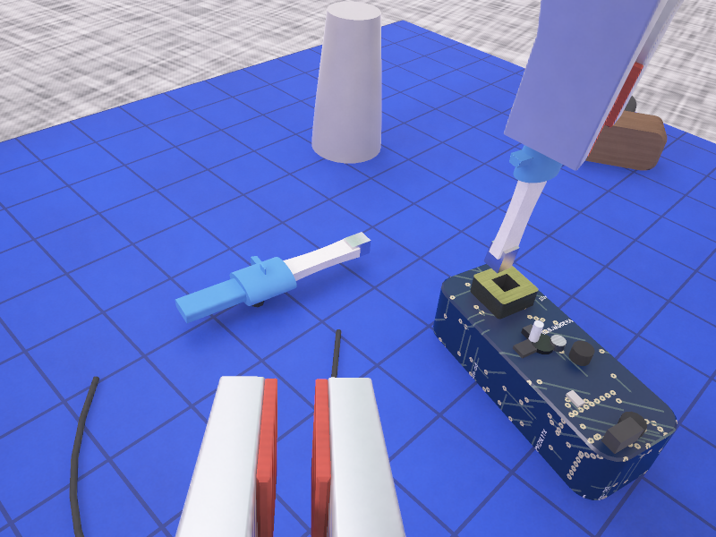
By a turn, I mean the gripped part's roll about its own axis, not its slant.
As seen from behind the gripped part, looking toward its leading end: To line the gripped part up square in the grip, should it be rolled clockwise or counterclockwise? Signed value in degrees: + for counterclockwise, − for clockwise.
+19.4
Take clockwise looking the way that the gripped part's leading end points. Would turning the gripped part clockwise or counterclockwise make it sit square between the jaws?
Counterclockwise
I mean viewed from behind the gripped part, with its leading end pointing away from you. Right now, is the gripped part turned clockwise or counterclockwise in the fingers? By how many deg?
Clockwise, 19.4°
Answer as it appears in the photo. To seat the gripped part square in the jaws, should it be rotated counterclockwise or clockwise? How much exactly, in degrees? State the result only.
Counterclockwise, 19.4°
